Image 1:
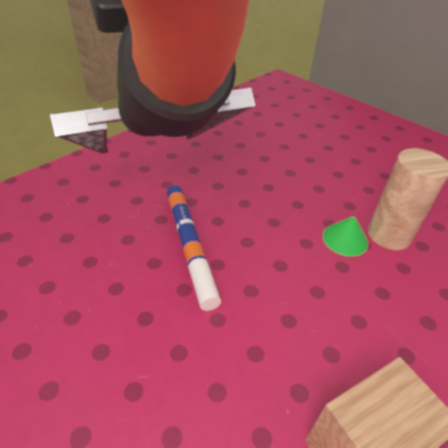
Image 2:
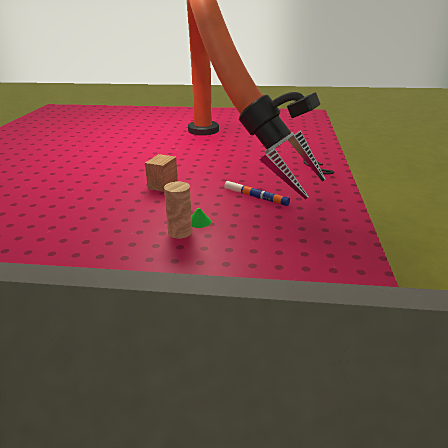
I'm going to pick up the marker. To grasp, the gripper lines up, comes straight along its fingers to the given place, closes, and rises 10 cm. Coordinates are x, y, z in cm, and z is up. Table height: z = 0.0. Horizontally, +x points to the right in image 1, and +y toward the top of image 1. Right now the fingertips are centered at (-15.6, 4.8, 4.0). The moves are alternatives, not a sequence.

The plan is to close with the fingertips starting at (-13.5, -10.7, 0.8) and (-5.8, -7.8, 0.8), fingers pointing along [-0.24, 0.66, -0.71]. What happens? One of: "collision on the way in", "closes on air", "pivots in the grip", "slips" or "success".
success

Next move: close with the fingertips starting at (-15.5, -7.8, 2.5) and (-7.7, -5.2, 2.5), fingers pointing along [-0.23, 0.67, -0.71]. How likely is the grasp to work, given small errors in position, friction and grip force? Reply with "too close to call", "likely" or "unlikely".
unlikely

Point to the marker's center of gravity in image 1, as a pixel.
(189, 240)

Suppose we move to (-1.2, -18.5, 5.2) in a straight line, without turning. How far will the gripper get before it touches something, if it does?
All the way

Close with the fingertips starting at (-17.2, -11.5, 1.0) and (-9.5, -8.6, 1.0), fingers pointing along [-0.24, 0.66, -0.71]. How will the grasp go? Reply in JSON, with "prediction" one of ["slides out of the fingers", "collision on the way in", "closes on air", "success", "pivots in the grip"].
{"prediction": "collision on the way in"}

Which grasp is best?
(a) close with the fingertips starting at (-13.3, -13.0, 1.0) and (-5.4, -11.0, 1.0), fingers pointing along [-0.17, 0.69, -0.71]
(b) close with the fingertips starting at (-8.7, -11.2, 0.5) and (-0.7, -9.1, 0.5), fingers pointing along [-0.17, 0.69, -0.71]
(a)

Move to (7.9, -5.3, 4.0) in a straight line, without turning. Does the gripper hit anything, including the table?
Yes.

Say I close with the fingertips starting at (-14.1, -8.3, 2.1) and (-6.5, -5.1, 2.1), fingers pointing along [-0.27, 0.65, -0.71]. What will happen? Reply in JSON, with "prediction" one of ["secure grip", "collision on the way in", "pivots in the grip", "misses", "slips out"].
{"prediction": "misses"}

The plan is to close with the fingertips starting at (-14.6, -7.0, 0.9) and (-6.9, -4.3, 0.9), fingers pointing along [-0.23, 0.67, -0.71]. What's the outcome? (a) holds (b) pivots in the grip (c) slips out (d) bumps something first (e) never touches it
a

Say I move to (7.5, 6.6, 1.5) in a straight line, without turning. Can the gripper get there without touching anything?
No

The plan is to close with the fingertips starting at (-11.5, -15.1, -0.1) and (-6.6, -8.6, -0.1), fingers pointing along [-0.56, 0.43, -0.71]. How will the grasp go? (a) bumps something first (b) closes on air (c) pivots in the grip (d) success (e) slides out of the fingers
a
